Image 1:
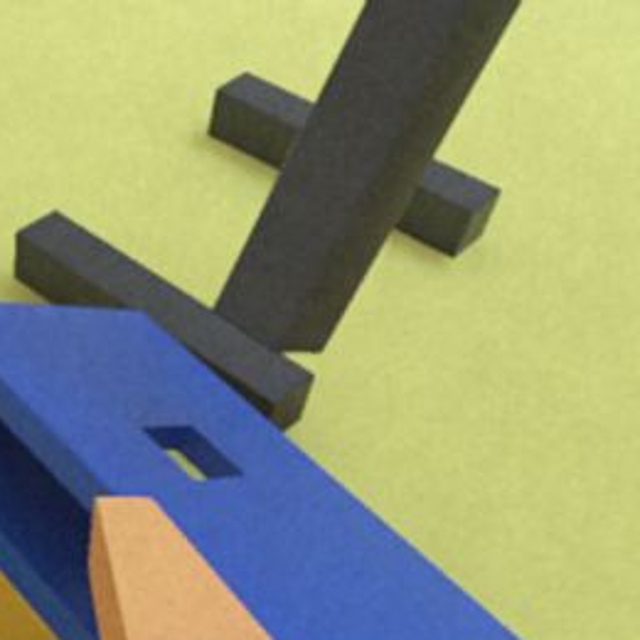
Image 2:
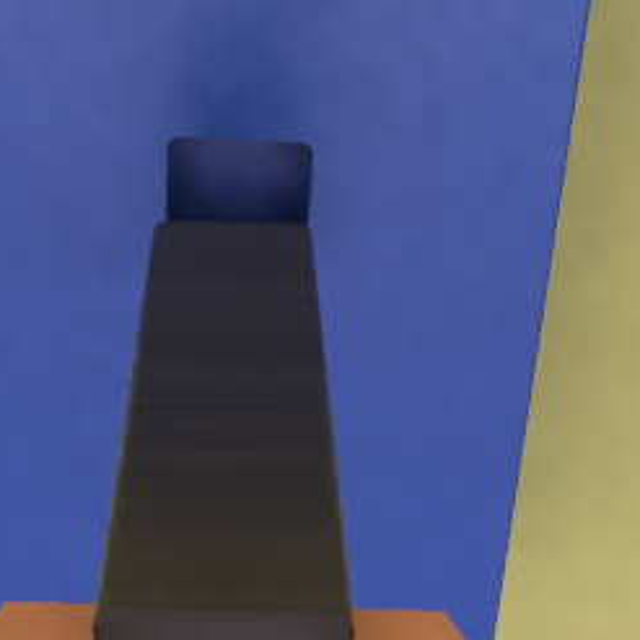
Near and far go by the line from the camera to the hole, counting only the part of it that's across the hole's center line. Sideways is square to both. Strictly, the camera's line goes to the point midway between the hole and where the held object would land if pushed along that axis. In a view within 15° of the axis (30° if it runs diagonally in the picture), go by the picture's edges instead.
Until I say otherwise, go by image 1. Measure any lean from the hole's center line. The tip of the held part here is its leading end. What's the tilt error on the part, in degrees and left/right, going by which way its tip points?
4° right
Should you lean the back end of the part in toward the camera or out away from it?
toward
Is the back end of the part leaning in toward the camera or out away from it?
away
